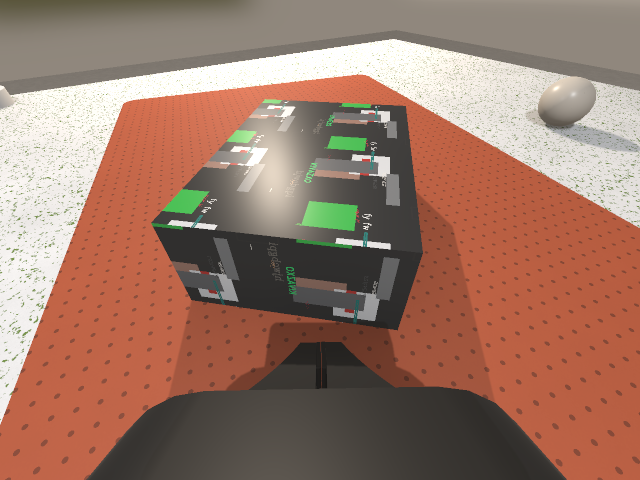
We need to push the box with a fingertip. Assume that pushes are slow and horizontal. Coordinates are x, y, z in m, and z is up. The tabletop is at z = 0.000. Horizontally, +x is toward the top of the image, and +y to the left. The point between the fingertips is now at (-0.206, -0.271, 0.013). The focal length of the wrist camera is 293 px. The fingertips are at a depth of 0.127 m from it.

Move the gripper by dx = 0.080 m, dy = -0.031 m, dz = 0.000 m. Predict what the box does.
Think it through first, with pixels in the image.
The push goes from (321, 357) to (370, 233).
In the image, it goes mostly up.
The center of mass is at (315, 187). Projected to the push's height, it's at (316, 206).
The push's line passes right of the center of mass.
Pushing up, right of the center of mass, turns it counterclockwise.
Answer: It slides, and turns counterclockwise by about 20° (seen from above).

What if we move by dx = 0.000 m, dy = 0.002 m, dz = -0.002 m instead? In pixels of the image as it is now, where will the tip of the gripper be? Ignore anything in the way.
(315, 359)

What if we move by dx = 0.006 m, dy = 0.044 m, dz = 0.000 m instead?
(222, 344)

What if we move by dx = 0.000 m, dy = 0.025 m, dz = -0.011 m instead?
(266, 369)
